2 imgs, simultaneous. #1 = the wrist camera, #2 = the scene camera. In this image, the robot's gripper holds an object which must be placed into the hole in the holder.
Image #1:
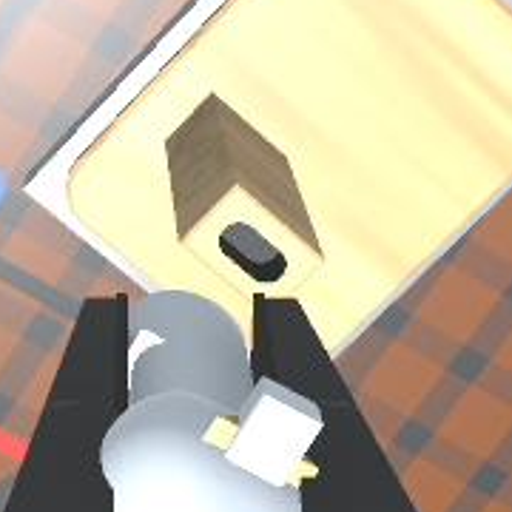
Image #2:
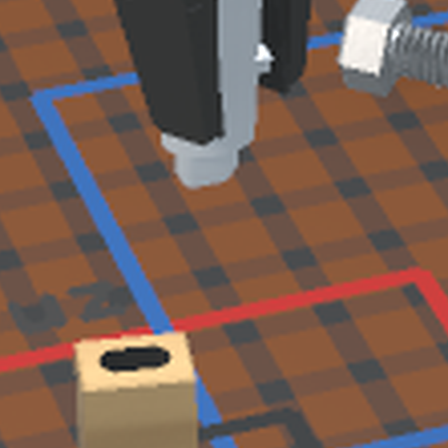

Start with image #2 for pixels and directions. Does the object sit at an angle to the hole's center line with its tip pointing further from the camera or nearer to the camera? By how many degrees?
0°

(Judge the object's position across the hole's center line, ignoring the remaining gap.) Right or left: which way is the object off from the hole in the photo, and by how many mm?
Right, 8.0 mm

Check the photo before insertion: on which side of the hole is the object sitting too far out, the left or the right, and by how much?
The right, 8.0 mm

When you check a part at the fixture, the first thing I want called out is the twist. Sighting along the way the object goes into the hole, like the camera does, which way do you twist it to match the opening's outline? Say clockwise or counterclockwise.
clockwise

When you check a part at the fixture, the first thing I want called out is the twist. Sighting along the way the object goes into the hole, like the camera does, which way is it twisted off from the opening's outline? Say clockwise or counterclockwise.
counterclockwise

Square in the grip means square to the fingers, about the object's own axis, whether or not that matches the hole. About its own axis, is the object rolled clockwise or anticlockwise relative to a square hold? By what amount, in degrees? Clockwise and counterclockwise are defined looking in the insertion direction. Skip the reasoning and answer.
30° clockwise
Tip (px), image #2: (206, 178)

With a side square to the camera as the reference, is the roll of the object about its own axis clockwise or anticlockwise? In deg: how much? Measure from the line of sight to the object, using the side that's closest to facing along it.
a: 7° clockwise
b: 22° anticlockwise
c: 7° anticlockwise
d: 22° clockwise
b
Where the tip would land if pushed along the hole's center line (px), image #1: (173, 219)
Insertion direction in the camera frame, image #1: [-0.02, -0.31, 0.95]
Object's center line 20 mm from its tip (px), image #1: (196, 414)
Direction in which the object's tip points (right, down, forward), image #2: [-0.04, 0.72, 0.69]
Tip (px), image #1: (185, 309)
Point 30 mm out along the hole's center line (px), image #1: (288, 391)

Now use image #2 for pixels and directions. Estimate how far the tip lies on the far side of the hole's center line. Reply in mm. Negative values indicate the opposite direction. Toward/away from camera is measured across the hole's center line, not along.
3.8

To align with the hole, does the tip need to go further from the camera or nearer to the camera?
Nearer

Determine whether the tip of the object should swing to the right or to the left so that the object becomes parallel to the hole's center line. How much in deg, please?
2° right
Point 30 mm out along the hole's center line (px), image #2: (129, 136)
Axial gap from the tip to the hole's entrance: 21.7 mm
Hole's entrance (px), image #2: (135, 358)
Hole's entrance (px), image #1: (252, 253)
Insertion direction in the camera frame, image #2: [0.00, 0.73, 0.69]
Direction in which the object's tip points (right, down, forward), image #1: [0.00, -0.28, 0.96]
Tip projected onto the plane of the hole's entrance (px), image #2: (206, 336)

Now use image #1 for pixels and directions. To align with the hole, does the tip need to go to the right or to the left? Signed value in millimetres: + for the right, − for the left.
7.2
